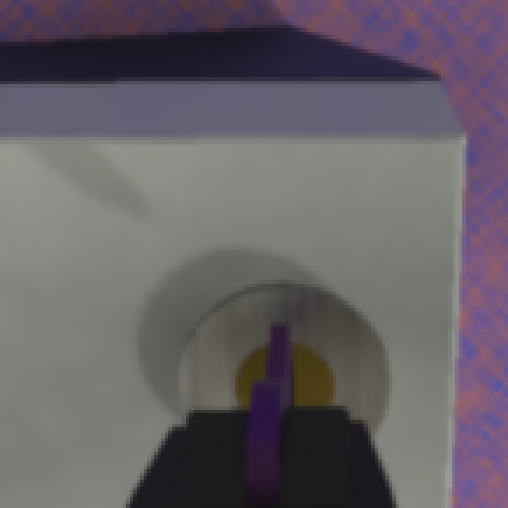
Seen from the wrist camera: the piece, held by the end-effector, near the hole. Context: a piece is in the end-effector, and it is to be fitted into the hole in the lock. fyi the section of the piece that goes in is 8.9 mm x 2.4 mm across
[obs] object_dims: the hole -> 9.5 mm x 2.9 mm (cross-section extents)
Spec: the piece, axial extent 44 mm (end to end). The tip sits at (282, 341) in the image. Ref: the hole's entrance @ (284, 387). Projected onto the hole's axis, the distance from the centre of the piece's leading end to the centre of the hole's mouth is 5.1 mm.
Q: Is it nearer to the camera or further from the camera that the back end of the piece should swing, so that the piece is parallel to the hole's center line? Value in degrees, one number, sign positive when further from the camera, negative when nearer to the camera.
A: -6
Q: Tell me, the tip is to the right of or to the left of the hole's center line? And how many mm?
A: left, 1.0 mm
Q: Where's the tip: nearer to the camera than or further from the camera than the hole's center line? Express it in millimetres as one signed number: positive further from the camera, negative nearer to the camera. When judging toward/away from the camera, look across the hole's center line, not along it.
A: -9.6
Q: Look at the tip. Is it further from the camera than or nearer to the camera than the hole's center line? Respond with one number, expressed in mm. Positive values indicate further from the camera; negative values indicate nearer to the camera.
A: -9.6
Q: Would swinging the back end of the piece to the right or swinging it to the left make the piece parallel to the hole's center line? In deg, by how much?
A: left, 1°
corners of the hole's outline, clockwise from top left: (274, 358), (293, 358), (295, 415), (275, 415)
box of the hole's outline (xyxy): [274, 358, 295, 415]
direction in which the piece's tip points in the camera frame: [0.00, -0.49, 0.87]
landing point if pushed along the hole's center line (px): (284, 327)
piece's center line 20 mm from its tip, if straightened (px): (275, 405)
